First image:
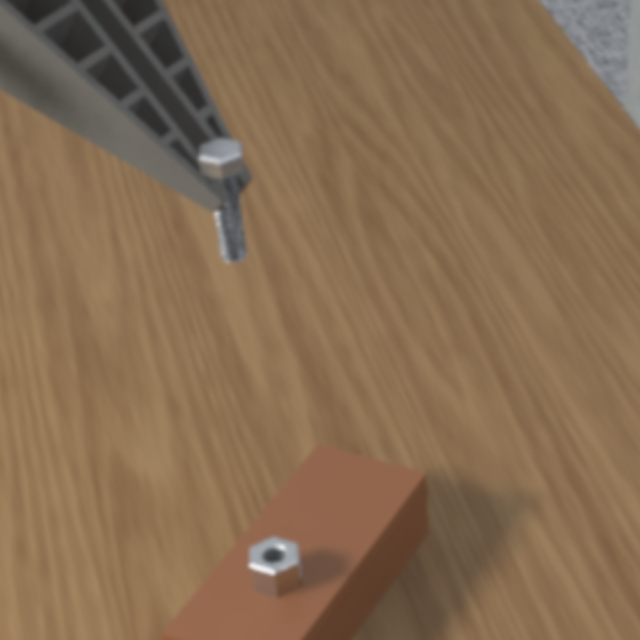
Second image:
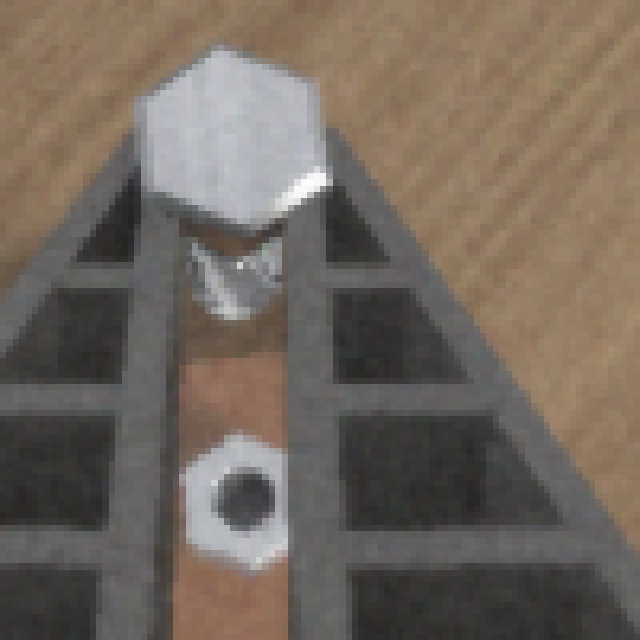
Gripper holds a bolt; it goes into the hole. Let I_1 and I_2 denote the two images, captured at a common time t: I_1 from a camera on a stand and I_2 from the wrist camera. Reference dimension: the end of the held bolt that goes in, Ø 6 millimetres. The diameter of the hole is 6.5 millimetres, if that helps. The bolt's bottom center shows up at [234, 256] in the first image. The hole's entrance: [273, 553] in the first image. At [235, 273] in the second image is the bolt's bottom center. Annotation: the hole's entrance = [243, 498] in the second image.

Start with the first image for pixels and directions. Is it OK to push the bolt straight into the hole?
Yes. It's lined up and straight, so push it straight in.
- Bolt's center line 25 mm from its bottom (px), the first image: [220, 152]
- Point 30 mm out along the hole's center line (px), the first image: [261, 463]
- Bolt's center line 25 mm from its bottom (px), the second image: [230, 141]
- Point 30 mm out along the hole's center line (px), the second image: [242, 446]
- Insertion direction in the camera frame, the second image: [0.00, 0.27, 0.96]
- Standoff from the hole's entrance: 88.7 mm
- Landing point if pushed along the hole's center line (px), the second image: [243, 498]
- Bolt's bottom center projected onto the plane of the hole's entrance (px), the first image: [273, 554]
